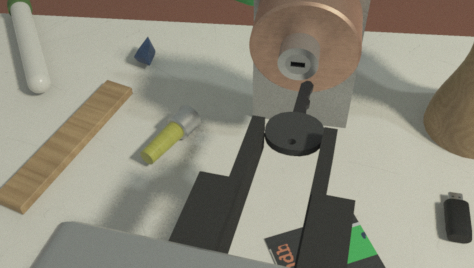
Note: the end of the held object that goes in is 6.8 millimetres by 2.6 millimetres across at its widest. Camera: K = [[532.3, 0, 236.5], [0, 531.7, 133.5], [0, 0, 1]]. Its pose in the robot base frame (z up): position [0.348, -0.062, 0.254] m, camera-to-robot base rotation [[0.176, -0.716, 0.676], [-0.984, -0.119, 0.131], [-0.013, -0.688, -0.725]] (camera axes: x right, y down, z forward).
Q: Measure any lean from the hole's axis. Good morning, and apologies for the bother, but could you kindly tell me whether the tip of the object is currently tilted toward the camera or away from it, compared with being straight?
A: Away

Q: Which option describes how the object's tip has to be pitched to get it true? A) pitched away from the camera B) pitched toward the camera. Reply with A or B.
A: B
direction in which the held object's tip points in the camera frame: [0.26, -0.63, 0.73]

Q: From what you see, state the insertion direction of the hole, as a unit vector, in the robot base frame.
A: [1.00, 0.00, 0.00]

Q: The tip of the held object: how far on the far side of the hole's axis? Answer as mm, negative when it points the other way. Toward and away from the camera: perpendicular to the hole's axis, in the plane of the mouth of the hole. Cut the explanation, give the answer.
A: +10.0

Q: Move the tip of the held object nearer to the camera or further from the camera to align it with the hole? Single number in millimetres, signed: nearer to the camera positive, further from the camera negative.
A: +10.0
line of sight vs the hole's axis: 39°
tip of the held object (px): [308, 82]
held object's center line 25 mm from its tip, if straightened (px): [304, 116]
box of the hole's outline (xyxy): [290, 61, 305, 67]
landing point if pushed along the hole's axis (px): [308, 81]
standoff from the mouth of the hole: 1.2 mm

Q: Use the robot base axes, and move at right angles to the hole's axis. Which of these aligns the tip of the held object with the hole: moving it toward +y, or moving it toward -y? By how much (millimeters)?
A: 6.3 mm +y
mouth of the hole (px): [297, 64]

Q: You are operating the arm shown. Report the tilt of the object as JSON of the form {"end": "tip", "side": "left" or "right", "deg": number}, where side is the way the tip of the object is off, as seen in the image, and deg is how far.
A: {"end": "tip", "side": "right", "deg": 5}

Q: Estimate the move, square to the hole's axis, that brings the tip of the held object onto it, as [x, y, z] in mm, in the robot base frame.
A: [0.0, 6.3, 10.2]
